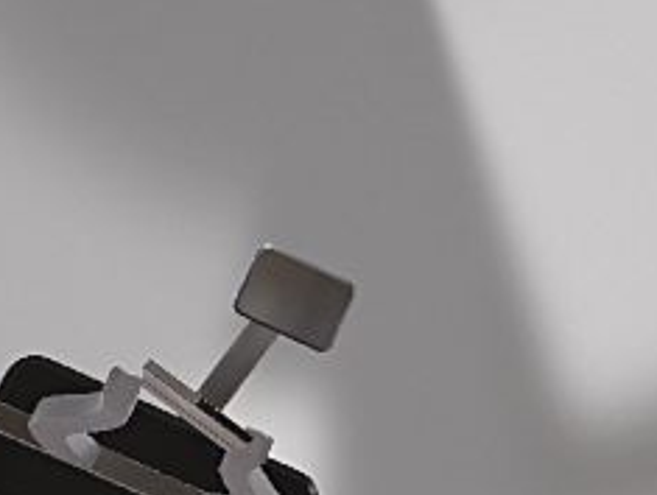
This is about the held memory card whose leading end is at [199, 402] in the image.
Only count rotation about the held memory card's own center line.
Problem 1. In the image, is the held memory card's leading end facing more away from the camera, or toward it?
toward
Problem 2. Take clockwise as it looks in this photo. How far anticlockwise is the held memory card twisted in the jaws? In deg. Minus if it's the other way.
-13
